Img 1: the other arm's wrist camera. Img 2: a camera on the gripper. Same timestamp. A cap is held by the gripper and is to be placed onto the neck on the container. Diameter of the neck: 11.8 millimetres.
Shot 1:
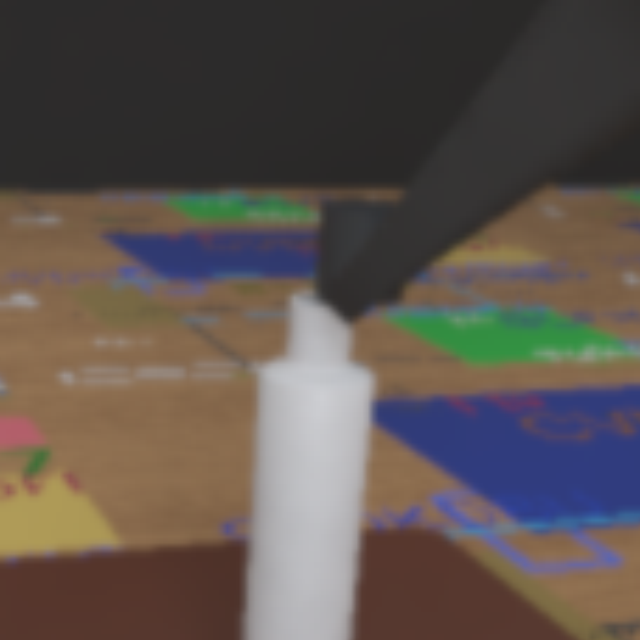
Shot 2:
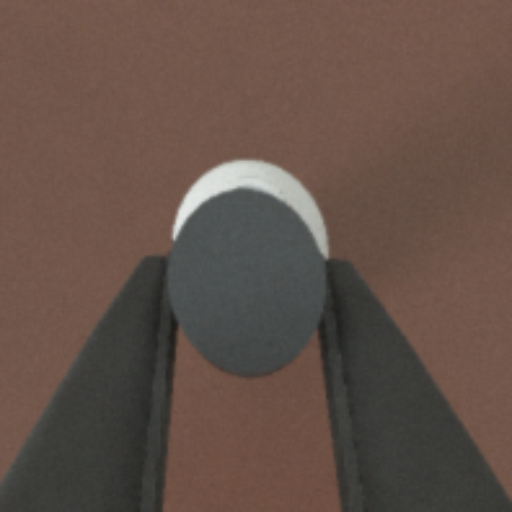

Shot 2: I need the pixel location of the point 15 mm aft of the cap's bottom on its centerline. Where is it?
(246, 277)
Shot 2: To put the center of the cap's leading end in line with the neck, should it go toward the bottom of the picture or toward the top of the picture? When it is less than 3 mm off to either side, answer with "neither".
Up
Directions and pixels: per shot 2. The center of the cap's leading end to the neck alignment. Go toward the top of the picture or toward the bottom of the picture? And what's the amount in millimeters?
Up, 7 mm
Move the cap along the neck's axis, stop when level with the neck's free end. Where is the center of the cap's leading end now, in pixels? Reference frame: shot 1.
(358, 304)
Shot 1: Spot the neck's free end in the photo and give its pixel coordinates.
(322, 299)
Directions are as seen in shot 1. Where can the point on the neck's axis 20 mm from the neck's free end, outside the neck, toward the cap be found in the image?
(330, 190)
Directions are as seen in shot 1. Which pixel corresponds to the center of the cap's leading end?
(358, 297)
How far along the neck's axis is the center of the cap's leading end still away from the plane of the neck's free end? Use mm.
1 mm
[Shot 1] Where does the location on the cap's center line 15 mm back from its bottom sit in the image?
(365, 215)
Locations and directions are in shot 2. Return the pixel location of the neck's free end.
(250, 227)
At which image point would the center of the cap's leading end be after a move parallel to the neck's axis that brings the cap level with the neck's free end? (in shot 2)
(246, 293)
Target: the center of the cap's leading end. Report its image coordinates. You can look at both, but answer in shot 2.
(246, 292)
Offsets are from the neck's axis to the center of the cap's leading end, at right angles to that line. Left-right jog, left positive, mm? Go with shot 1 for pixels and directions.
7 mm
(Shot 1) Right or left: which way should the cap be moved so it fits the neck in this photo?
left
